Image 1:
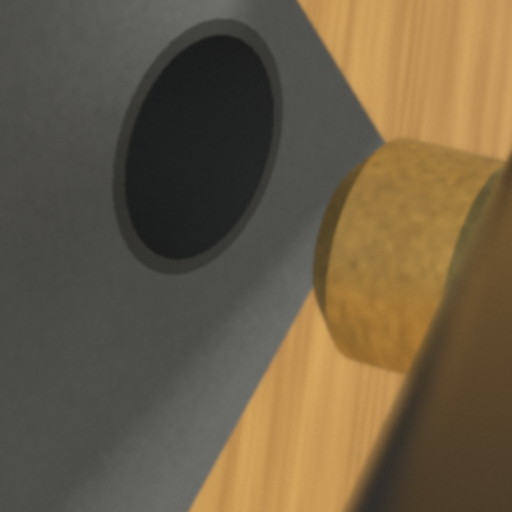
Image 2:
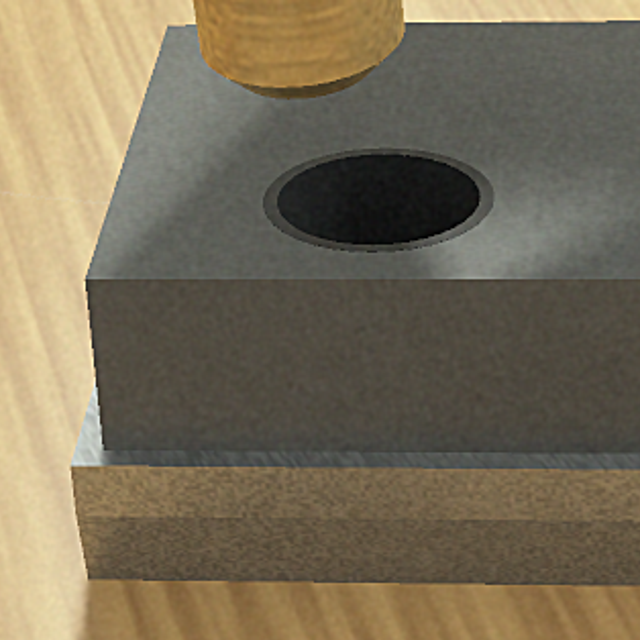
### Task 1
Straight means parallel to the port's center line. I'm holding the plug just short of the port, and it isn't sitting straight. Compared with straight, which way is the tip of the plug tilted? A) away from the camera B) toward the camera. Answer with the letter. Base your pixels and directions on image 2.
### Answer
A
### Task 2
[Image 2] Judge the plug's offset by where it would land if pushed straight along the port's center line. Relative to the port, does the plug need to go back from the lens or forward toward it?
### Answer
Forward toward the lens, 1.6 mm.
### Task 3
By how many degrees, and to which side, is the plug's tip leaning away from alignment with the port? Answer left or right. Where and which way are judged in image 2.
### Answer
4 degrees, right
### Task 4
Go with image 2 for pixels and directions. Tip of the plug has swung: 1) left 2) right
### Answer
2
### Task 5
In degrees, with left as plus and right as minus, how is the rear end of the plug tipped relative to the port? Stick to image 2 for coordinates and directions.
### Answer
+4°
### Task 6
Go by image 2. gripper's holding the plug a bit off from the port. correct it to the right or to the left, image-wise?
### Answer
to the right
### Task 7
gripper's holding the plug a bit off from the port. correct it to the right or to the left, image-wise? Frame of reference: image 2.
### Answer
to the right
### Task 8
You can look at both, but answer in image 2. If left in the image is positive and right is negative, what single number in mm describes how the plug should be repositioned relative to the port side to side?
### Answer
-5.8 mm
